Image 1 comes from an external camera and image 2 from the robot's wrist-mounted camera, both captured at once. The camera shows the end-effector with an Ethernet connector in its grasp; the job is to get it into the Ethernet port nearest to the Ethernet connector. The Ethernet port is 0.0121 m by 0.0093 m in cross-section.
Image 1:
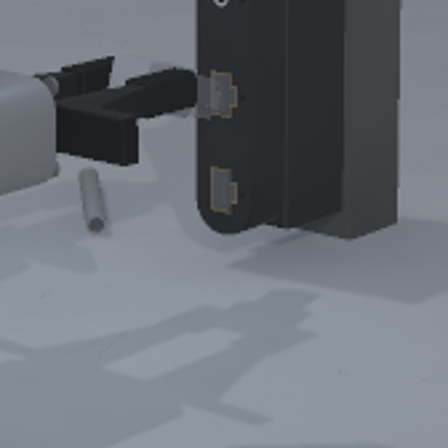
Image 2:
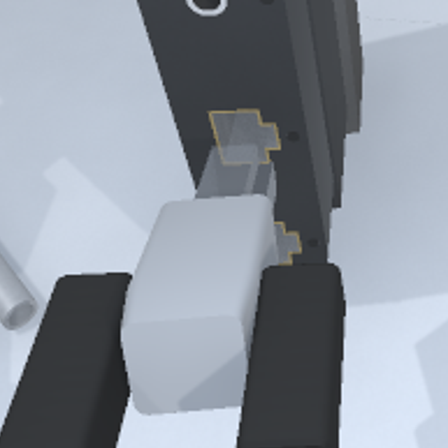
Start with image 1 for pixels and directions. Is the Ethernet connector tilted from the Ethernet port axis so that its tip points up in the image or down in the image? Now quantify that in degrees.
17 degrees down

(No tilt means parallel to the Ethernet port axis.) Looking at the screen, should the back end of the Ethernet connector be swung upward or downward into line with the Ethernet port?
downward

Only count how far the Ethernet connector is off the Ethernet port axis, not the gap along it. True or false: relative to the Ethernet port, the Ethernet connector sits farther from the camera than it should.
False

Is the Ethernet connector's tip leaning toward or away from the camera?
It's leaning away from the camera.

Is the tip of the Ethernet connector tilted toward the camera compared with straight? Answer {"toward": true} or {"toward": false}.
{"toward": false}

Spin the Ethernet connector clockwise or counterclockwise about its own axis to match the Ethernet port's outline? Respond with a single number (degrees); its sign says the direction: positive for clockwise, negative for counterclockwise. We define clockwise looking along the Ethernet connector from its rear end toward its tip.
0

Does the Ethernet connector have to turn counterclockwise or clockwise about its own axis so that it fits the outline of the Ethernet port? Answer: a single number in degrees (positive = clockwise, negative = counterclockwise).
0
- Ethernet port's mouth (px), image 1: [220, 94]
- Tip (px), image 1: [205, 98]
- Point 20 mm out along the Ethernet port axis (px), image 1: [175, 106]
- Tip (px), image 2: [239, 178]
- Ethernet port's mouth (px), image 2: [240, 138]
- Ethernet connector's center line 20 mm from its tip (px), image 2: [215, 265]
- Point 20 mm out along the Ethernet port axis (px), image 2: [218, 247]
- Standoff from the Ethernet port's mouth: 8.3 mm
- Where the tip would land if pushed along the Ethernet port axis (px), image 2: [247, 136]
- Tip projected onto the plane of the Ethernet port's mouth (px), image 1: [223, 93]

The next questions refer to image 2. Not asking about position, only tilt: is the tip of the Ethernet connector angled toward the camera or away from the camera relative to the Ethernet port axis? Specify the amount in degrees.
19 degrees away

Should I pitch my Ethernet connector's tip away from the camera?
No.
